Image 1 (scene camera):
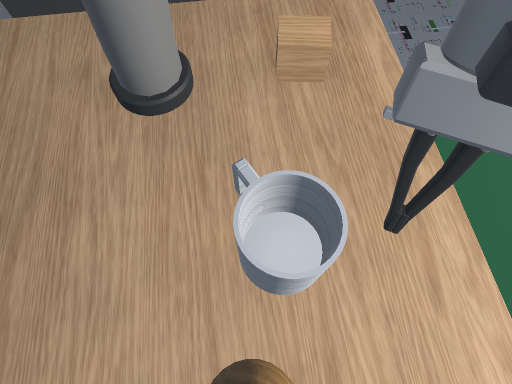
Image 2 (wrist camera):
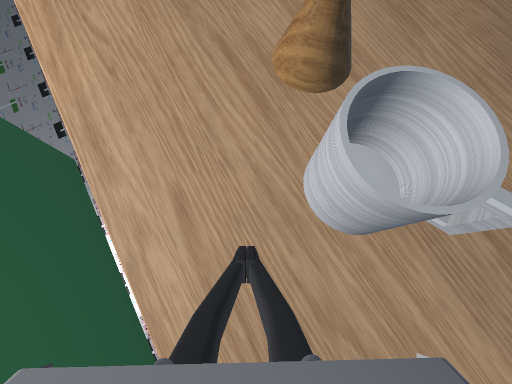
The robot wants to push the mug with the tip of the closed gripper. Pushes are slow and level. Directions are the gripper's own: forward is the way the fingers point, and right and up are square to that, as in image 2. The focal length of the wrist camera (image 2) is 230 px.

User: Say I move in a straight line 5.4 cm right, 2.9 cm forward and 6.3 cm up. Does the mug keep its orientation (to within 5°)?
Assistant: No
